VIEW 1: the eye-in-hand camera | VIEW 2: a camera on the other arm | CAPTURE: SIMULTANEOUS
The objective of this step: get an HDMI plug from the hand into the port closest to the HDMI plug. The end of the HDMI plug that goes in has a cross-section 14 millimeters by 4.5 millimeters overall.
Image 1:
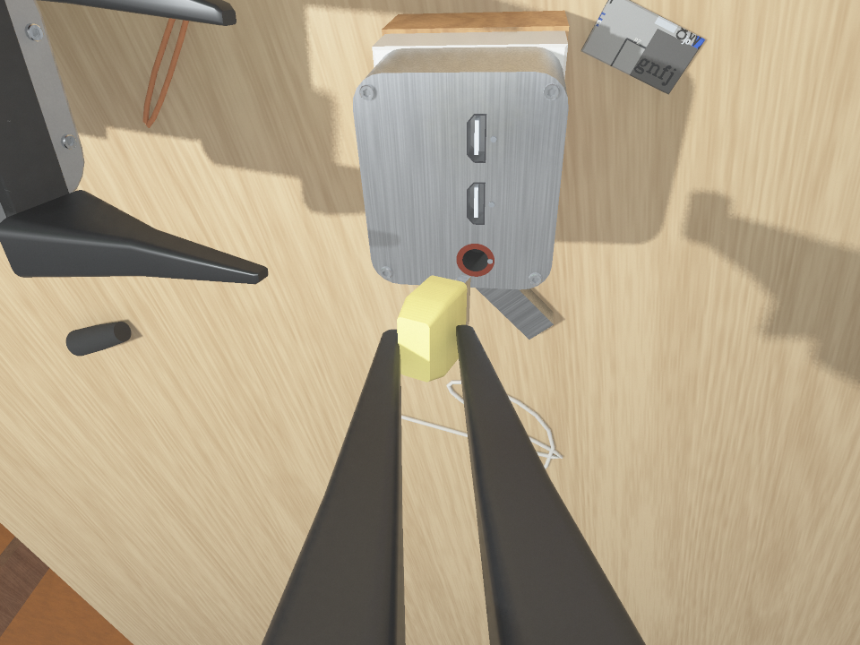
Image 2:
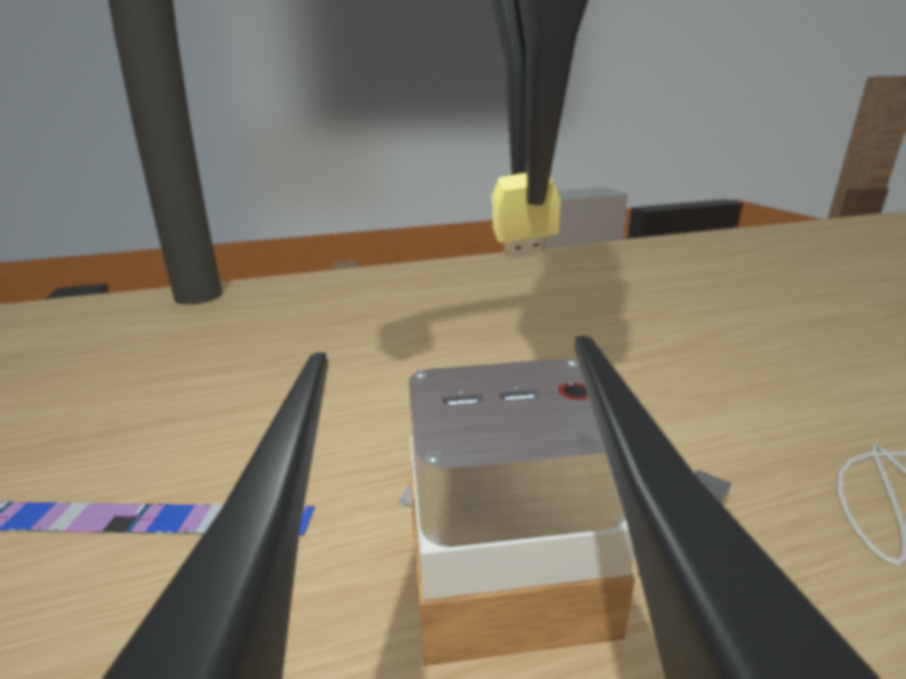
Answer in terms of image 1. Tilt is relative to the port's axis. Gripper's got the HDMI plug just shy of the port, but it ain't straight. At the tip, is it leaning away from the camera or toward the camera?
Away

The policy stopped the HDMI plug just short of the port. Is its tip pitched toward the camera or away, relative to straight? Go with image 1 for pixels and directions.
Its tip is pitched away from the camera.

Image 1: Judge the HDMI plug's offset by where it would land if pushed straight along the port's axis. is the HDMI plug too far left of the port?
no

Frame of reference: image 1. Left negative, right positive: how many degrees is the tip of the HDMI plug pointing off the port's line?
19°
